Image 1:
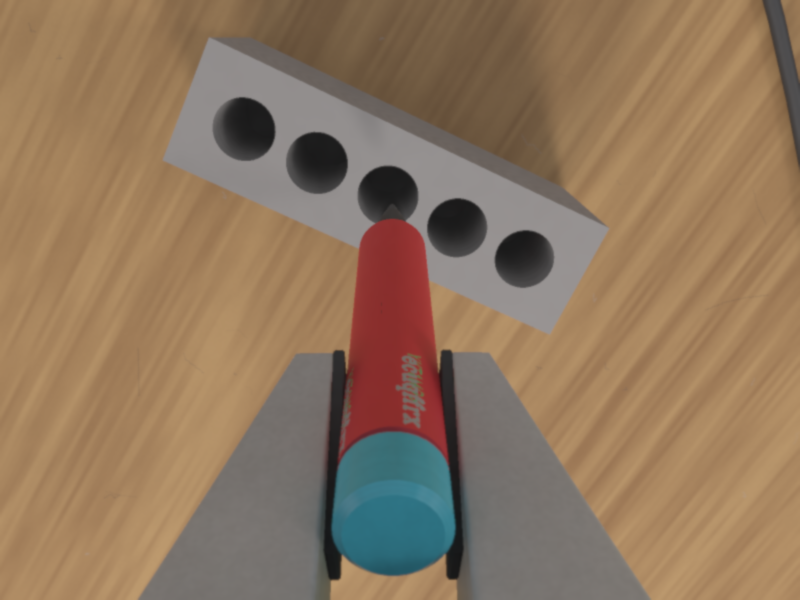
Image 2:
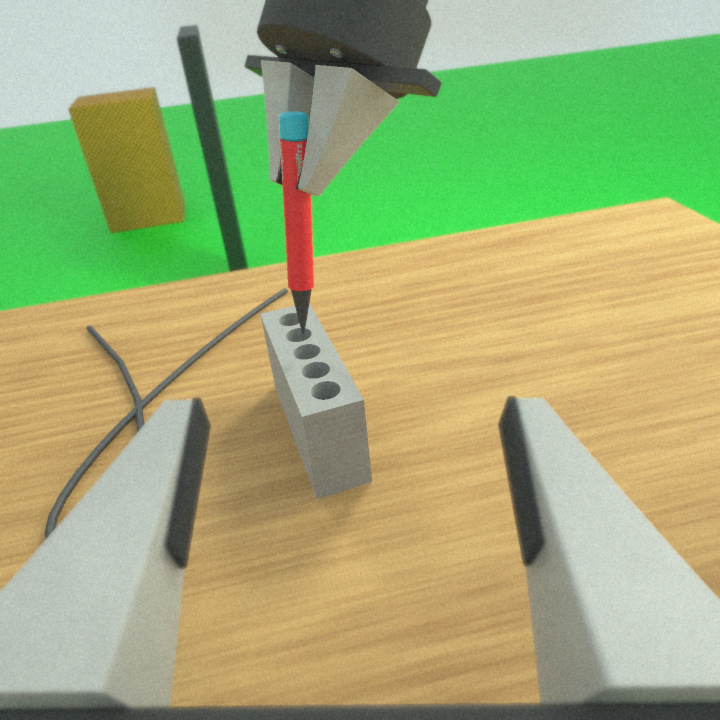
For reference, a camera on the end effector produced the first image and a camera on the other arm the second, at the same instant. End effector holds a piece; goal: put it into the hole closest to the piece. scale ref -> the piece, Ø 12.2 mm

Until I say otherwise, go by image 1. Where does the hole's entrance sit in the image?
(388, 196)

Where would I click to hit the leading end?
(392, 206)

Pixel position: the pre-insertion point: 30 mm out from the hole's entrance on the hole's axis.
(387, 225)

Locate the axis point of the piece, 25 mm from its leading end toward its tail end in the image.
(392, 250)

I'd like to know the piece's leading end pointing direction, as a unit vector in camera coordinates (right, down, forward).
[-0.01, -0.43, 0.91]

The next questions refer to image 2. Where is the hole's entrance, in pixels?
(306, 351)

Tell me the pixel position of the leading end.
(303, 332)

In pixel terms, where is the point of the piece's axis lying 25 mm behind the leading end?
(301, 285)

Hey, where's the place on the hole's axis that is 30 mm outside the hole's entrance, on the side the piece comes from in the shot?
(298, 299)

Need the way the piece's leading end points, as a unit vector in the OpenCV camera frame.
[-0.01, 0.87, 0.50]

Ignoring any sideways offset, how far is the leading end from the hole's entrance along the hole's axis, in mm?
11 mm

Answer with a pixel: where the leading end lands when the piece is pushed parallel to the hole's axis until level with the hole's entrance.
(306, 350)

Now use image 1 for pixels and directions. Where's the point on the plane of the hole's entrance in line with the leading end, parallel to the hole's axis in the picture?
(392, 197)

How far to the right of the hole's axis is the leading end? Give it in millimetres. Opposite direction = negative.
+1

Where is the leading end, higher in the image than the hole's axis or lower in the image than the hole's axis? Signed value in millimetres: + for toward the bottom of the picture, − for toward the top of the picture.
0

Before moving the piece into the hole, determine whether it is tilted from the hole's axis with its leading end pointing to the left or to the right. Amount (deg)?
0°

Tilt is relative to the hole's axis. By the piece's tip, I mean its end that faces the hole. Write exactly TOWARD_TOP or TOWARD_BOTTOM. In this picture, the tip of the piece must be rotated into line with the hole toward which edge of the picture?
TOWARD_BOTTOM

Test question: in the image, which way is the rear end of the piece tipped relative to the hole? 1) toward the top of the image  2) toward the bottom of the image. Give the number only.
2

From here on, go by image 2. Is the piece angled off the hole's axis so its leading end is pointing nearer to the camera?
yes

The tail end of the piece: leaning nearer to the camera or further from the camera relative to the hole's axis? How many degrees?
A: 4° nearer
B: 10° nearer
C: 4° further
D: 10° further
C
